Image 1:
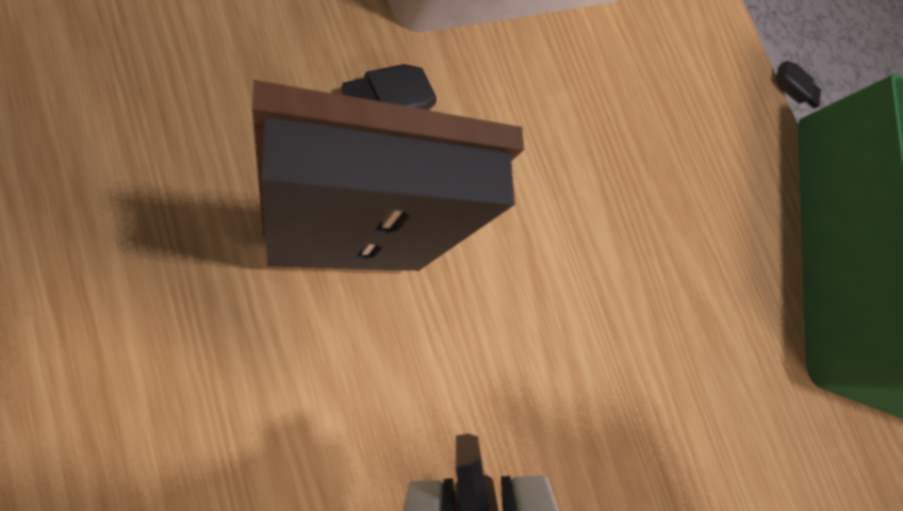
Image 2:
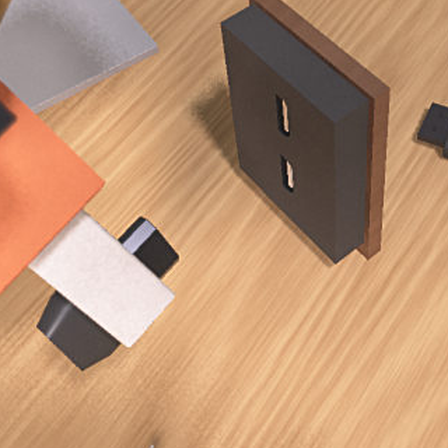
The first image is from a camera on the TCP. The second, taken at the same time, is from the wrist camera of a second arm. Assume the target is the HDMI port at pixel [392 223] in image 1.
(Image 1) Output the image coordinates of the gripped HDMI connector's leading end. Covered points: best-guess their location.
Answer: (467, 447)
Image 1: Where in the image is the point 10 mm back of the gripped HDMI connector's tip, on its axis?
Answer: (475, 503)
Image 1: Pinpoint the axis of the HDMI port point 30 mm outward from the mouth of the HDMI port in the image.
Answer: (394, 377)
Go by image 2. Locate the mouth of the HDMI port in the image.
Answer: (283, 117)
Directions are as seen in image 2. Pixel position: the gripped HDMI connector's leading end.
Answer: (162, 238)
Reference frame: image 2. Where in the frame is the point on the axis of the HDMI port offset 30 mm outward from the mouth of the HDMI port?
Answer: (183, 184)
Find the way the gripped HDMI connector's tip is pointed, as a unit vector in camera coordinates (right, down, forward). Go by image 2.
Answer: [0.63, -0.66, 0.42]
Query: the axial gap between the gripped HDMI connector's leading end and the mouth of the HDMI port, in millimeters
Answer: 42.9 mm
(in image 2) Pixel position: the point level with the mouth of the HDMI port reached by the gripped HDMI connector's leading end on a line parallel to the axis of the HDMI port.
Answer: (314, 135)
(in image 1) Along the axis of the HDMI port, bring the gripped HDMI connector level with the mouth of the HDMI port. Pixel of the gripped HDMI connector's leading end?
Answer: (455, 220)
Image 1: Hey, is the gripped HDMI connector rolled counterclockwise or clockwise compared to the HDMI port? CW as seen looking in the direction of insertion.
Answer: Counterclockwise
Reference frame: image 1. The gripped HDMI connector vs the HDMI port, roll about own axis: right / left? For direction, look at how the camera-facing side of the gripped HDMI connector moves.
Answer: Left
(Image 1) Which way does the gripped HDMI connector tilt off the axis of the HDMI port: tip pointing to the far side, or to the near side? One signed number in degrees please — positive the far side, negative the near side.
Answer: -11
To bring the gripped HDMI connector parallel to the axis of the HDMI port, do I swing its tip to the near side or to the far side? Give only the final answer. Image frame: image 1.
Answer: Far side
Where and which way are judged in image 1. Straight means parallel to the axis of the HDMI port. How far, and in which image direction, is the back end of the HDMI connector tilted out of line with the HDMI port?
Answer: 6° to the right
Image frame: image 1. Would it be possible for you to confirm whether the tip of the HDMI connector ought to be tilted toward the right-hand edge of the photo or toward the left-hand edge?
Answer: It ought to be tilted toward the right-hand edge.
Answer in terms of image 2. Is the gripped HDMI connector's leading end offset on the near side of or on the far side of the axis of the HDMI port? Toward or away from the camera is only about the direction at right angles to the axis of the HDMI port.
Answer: Near side
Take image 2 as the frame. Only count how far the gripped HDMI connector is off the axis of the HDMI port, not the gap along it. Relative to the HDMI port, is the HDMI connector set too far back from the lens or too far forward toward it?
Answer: Too far forward toward the lens, 10.3 mm.
